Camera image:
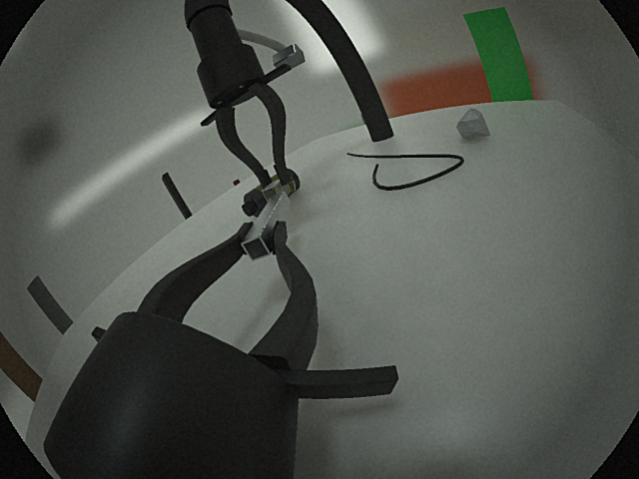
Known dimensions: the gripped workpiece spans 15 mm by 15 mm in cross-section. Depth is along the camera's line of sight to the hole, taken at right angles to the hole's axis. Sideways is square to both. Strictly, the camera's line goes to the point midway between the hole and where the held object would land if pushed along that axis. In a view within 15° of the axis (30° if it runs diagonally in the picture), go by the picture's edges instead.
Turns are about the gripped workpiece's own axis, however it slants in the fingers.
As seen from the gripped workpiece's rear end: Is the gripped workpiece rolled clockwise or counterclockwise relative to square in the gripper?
counterclockwise

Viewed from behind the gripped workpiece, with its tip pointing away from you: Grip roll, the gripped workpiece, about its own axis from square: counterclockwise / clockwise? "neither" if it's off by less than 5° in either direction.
counterclockwise
